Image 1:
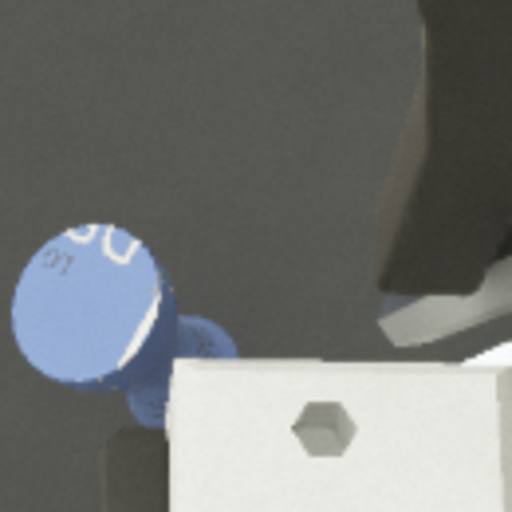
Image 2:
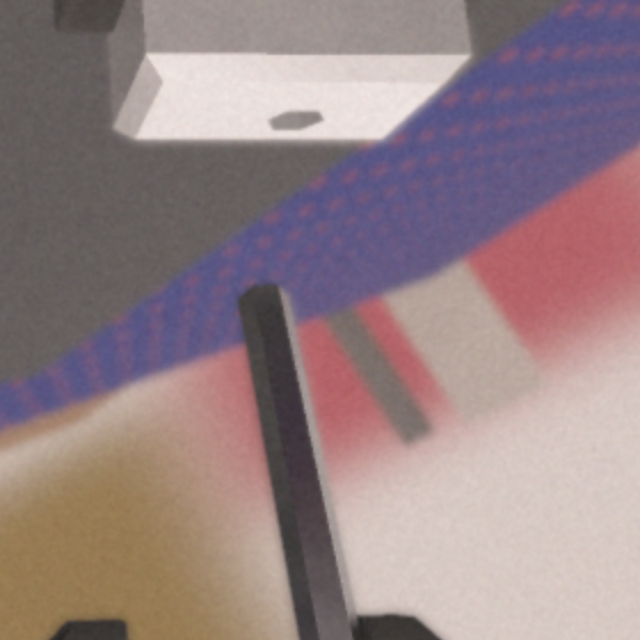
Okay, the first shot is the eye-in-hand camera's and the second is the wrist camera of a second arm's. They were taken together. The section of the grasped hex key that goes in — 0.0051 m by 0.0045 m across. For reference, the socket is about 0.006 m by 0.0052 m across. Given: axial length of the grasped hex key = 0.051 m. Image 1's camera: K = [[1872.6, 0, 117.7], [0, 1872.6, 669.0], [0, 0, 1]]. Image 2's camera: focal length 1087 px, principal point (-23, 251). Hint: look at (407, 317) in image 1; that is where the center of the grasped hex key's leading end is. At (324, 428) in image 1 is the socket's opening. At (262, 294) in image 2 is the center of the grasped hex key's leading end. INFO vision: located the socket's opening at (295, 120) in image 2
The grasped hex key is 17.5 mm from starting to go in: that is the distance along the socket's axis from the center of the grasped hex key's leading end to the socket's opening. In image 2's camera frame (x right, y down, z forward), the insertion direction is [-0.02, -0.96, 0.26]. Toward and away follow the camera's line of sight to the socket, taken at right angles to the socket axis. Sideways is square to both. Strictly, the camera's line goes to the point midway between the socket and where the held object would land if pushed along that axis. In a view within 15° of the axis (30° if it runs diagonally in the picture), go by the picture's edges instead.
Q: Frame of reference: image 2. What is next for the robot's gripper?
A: Tilt the grasped hex key's rear end 6° left and 20° away from the camera, pivoting on its tip. Turn it 9° clockwise, as seen from its rear end. Move the grasped hex key 5 mm right and 1 mm towards the camera. Then slide it straight in.
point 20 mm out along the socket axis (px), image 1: (361, 331)
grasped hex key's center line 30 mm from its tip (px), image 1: (503, 273)
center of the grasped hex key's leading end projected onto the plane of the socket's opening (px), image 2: (247, 129)
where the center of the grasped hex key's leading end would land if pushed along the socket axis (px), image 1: (371, 403)
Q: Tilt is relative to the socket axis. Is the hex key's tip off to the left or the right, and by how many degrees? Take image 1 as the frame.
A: The left, 8°
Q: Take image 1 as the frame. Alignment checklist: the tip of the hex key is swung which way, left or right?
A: left
